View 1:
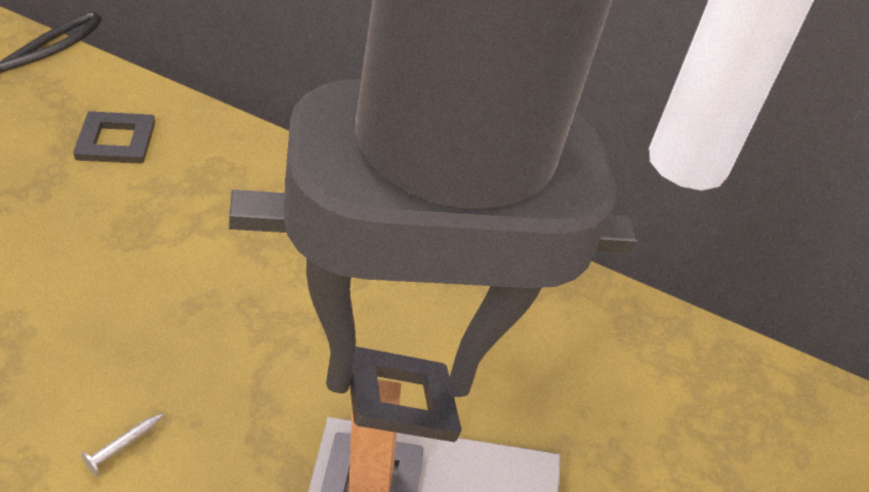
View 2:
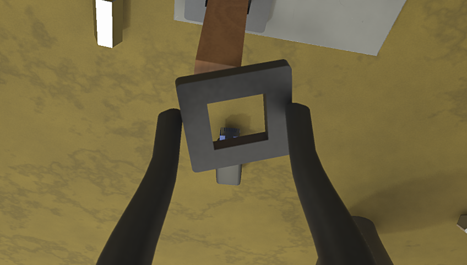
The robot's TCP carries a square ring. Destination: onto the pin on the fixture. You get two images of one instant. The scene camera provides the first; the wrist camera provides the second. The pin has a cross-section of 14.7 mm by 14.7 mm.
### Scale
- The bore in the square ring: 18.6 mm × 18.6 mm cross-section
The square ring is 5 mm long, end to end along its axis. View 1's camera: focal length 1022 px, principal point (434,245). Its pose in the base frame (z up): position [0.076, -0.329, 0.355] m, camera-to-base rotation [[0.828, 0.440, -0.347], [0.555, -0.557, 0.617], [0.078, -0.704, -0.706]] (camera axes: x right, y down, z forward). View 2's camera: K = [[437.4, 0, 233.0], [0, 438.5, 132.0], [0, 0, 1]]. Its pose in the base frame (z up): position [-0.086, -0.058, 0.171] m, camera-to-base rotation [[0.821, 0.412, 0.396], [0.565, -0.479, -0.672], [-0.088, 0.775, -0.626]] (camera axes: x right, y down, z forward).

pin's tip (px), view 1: (376,396)
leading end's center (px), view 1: (400,398)
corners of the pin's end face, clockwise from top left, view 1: (359,376), (401,383), (394,417), (351,410)
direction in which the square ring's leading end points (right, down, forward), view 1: [-0.33, 0.81, 0.47]
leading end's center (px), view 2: (236,114)
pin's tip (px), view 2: (215,80)
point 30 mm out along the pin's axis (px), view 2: (203,152)
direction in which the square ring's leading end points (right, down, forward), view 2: [-0.18, -0.59, 0.79]
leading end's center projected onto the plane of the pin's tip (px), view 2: (238,95)
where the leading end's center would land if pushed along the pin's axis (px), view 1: (399,413)
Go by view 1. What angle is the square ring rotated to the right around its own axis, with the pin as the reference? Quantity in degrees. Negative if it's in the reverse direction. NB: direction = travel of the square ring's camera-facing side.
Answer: +13
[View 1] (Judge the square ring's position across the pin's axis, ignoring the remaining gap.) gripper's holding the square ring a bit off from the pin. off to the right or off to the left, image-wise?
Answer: to the right
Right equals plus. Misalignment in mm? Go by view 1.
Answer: 8.0 mm
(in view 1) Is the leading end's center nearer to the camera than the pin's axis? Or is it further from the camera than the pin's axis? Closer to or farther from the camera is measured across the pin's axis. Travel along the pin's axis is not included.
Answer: nearer
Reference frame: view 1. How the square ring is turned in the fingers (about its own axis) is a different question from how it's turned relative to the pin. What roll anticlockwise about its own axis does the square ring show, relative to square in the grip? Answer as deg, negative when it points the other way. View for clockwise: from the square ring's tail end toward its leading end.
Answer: +1
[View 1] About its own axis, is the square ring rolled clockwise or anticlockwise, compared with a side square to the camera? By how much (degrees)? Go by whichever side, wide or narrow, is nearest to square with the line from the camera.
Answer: 21° anticlockwise
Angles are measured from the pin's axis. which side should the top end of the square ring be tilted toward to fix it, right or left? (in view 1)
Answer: left
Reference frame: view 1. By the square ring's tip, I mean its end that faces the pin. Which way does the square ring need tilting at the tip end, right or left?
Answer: Right
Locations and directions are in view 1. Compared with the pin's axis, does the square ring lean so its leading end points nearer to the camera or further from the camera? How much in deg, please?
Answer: 15° nearer
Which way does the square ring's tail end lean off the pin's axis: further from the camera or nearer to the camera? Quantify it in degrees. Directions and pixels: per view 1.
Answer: 15° further
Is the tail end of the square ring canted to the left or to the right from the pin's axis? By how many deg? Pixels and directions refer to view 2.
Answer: 14° right
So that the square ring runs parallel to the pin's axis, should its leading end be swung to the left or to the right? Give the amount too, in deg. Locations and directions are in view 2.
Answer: 14° right
